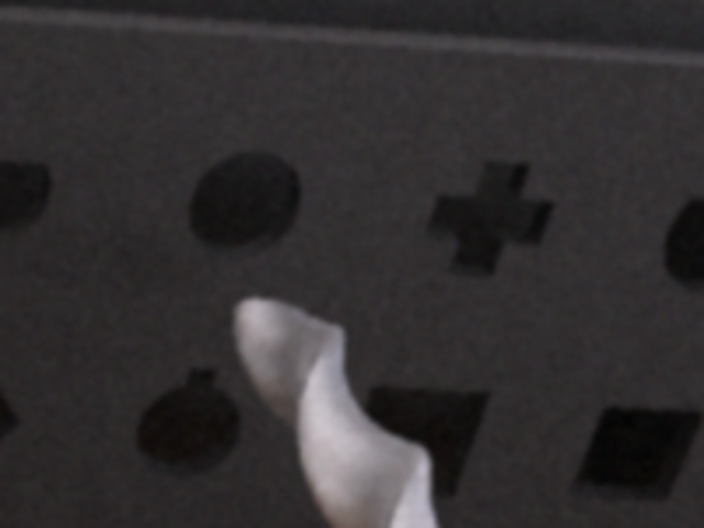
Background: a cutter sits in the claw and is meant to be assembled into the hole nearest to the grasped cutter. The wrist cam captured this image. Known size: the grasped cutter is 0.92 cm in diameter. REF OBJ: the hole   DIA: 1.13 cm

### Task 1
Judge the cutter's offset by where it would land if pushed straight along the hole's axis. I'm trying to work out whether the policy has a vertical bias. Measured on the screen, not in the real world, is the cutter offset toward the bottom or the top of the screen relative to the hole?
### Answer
Bottom

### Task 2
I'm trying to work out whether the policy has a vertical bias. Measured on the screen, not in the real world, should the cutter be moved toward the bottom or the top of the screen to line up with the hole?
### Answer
Top
